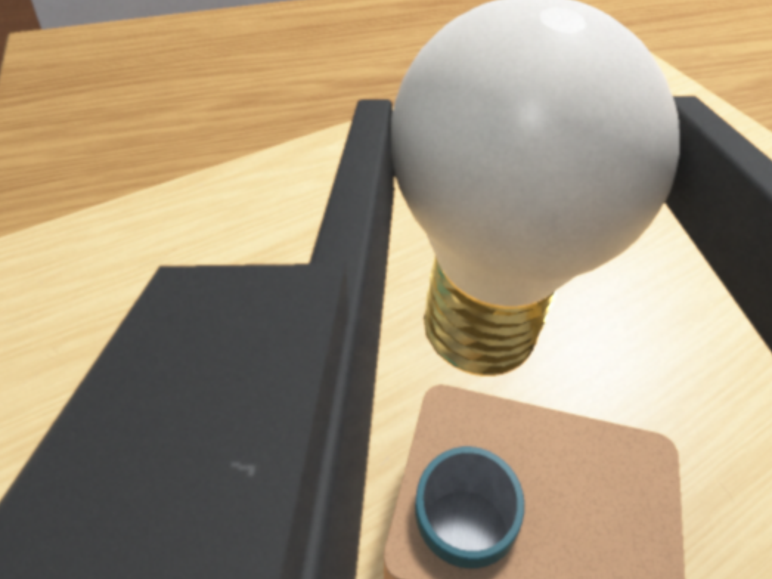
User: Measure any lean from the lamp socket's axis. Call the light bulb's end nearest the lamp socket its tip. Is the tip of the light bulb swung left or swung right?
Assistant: It's swung left.

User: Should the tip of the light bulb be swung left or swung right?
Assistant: It should be swung right.

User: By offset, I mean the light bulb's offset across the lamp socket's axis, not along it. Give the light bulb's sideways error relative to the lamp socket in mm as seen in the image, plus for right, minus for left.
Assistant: -4 mm
